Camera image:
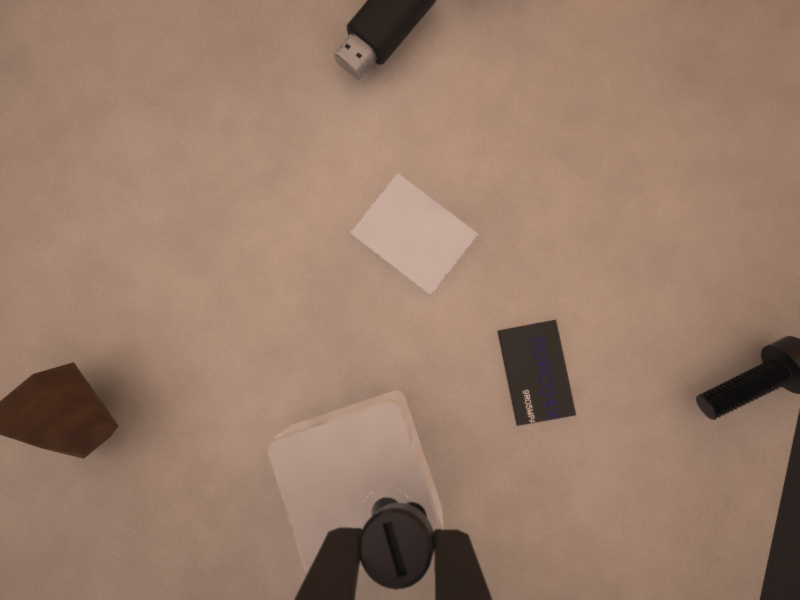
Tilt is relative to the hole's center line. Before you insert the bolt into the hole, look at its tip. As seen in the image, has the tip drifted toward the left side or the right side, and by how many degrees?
The right side, 6 degrees
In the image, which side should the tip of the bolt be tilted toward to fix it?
Left
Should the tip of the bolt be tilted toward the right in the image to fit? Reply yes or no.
no
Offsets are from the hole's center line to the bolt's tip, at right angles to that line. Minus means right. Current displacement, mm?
-7 mm
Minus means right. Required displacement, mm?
7 mm
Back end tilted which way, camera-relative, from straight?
Toward the camera.
